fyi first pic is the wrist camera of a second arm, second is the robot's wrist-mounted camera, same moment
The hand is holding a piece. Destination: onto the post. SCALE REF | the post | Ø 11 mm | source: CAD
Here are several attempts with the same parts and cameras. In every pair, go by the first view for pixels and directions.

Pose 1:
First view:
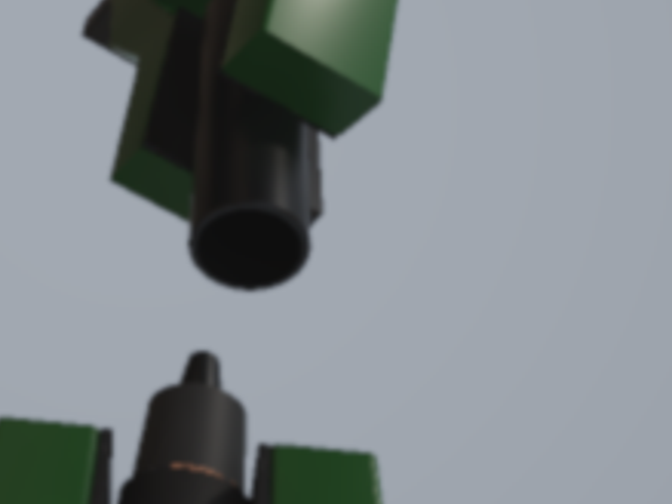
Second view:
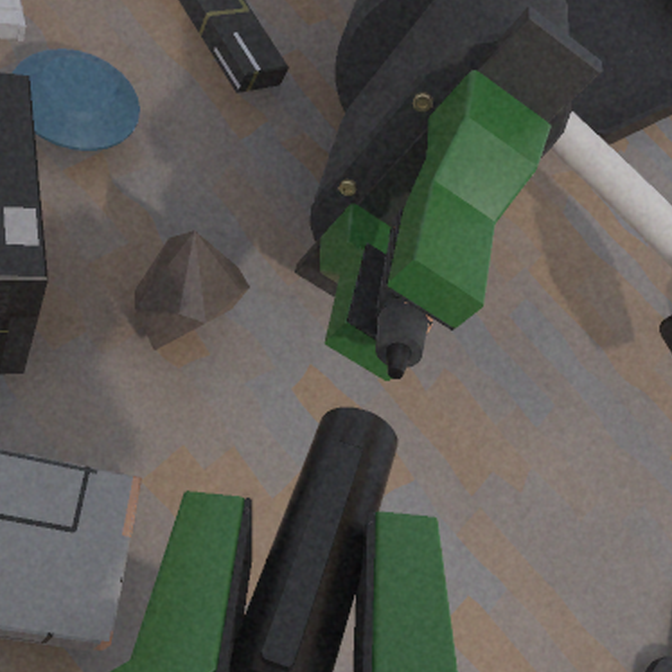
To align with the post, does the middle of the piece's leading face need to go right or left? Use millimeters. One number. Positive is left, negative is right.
3

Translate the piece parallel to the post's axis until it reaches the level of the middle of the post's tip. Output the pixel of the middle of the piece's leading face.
(232, 409)

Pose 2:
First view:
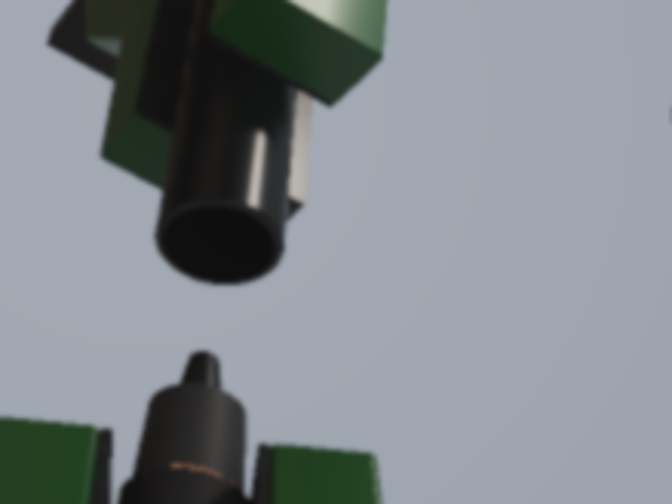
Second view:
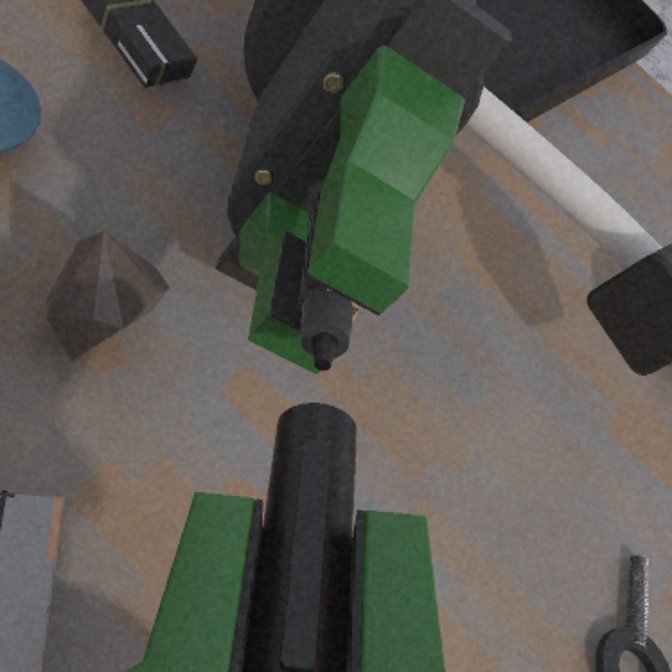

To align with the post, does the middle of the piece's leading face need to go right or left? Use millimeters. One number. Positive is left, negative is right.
0

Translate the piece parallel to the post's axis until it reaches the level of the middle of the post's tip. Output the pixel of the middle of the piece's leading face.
(203, 360)

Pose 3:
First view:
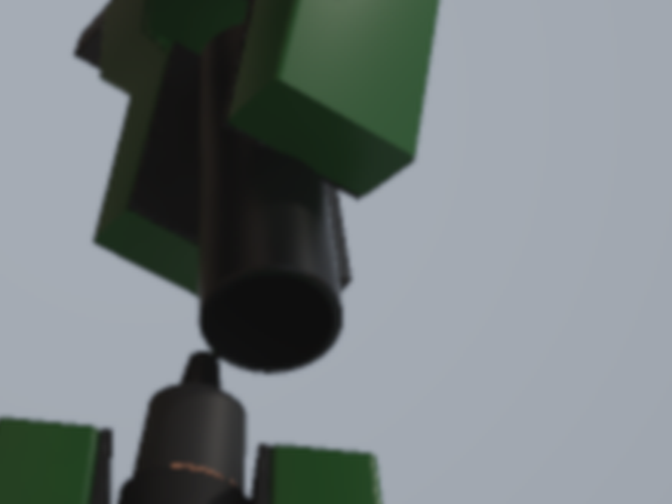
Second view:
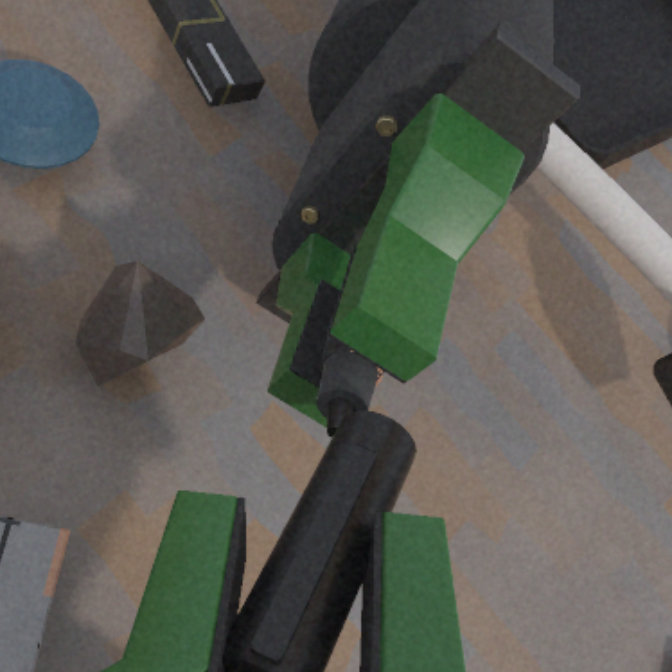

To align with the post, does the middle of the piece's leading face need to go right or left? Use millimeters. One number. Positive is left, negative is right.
6

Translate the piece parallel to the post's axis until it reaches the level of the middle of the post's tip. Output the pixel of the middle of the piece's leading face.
(270, 335)

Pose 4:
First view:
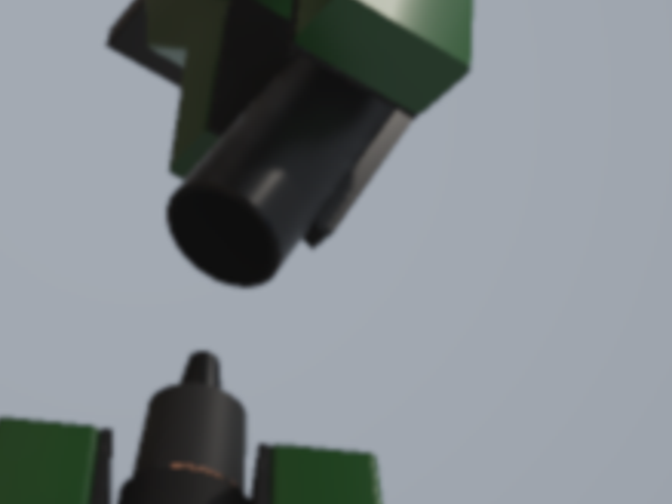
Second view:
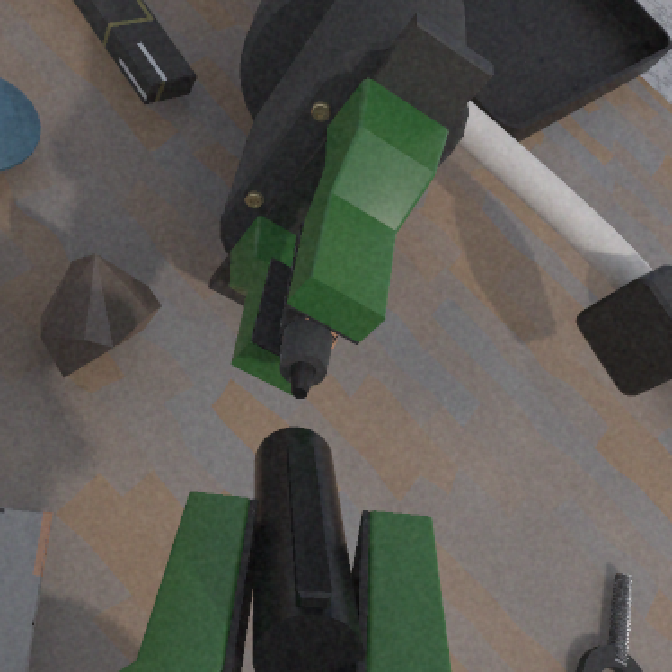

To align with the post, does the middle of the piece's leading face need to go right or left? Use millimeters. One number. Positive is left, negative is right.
0

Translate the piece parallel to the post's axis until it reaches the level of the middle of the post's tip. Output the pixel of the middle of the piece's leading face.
(205, 356)

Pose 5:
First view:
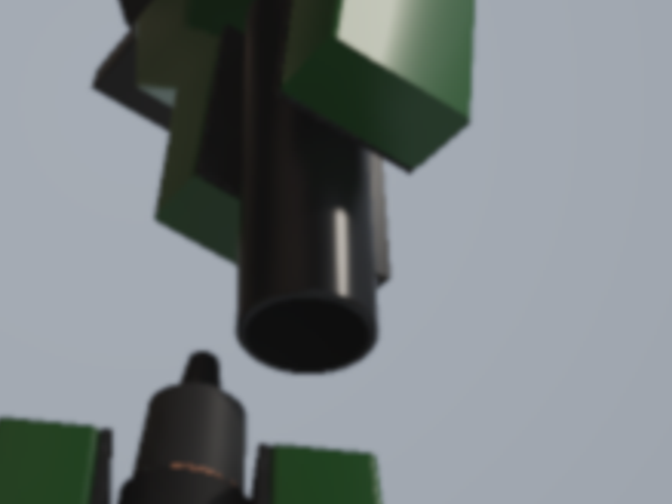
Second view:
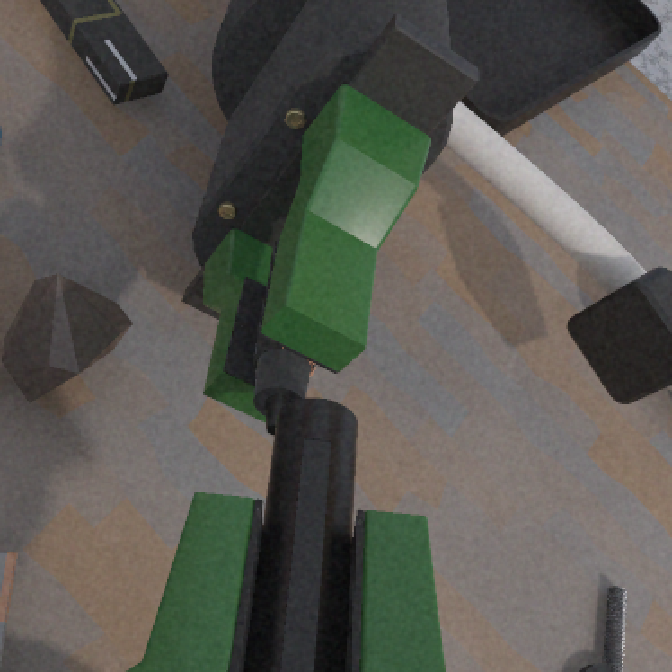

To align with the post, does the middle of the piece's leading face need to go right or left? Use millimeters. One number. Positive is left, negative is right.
10

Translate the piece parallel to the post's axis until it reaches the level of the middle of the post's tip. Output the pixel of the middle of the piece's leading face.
(305, 354)

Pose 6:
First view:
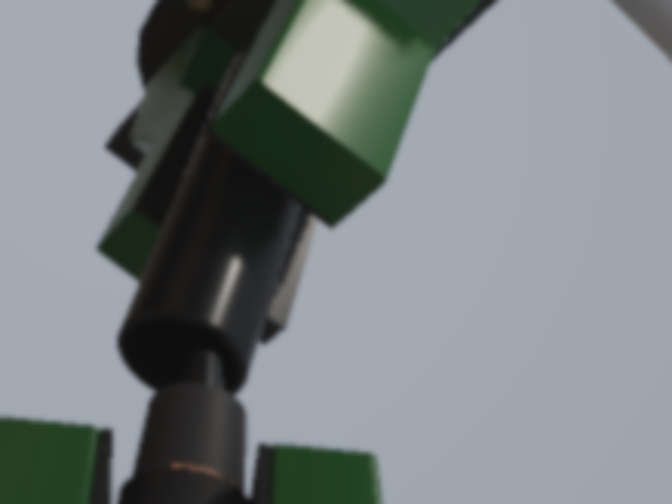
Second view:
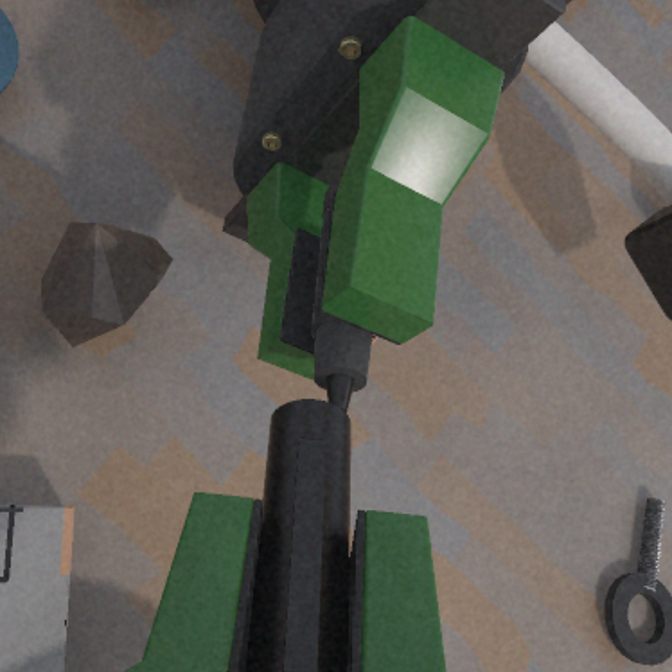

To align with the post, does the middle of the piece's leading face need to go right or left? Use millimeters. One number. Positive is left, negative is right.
-2

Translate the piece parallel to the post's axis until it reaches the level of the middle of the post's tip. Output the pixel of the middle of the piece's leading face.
(178, 380)
